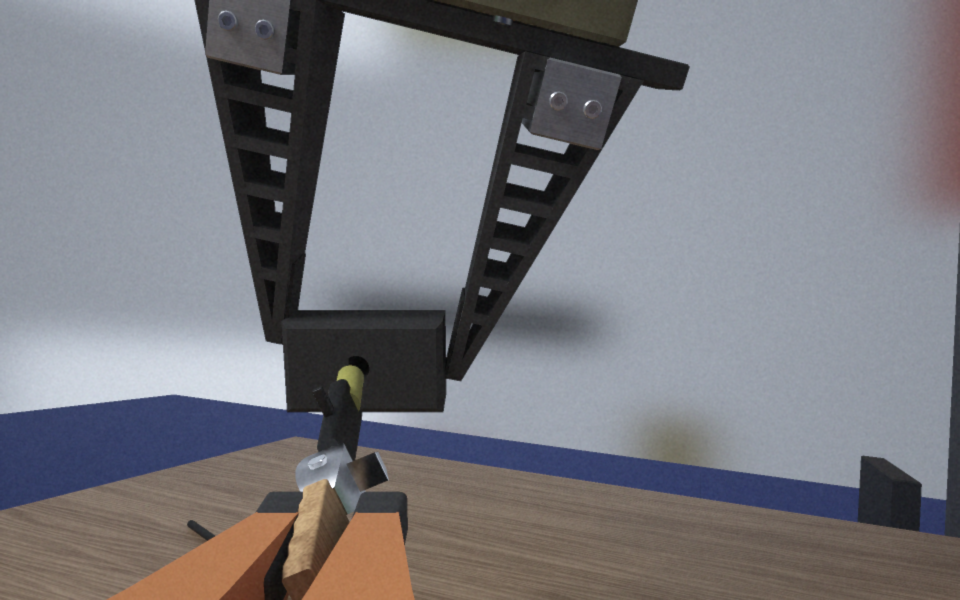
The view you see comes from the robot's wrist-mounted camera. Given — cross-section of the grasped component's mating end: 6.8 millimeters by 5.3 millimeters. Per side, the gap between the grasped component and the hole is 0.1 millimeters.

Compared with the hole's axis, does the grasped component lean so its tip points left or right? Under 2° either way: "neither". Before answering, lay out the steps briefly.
Tip at (350, 377)
50 mm back along its center line: (331, 478)
If it were straight, that would be at (293, 464)
The difference has a component of 36.7 px right
At about 5.6 px/mm, that's 36.7 / 5.6 = 6.6 mm
Its rear end leans asin(6.6 / 50) = 8° that way, so its tip points left
=> Left

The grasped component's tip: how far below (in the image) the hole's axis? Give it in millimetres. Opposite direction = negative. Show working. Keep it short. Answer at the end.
Tip at (350, 377), hole at (356, 368)
Gap along the axis ≈ 8.0 mm
Pushed straight in, it lands at (356, 368)
Its miss has a component of 0.1 px toward the bottom of the picture
Scale that way ≈ 3.6 px/mm
Offset = 0.1 / 3.6 = 0.0 mm
=> 0.0

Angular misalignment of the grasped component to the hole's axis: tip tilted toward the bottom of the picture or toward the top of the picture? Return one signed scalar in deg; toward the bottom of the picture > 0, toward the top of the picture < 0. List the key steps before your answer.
Tip at (350, 377)
50 mm back along its center line: (331, 478)
If it were straight, that would be at (293, 464)
The difference has a component of 15.8 px toward the bottom of the picture
At about 5.23 px/mm, that's 15.8 / 5.23 = 3.0 mm
Its rear end leans asin(3.0 / 50) = 3° that way, so its tip points toward the top of the picture
=> -3

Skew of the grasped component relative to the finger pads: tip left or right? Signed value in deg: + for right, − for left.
-8

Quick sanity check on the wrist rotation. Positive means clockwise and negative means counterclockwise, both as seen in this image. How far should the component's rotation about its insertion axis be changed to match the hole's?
21°

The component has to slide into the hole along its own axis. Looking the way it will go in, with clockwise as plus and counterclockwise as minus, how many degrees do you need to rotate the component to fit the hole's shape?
+21°
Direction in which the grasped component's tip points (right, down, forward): [-0.13, -0.24, 0.96]
